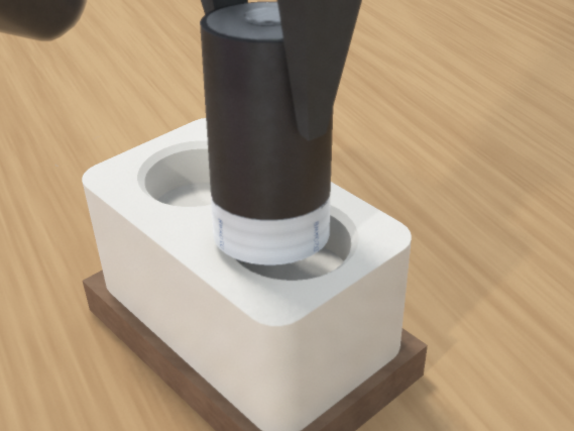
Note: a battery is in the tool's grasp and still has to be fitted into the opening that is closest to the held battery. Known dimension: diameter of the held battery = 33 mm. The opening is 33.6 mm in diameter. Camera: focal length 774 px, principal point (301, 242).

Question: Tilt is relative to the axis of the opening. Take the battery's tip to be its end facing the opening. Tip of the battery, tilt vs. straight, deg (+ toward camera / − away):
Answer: 7°
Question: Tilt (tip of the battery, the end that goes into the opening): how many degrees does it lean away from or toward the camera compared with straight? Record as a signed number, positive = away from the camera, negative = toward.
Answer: -7°
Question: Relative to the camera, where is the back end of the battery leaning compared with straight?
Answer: Away from the camera
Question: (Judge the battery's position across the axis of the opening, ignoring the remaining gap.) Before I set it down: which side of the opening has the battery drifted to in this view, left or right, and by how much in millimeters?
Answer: Left, 6.2 millimeters
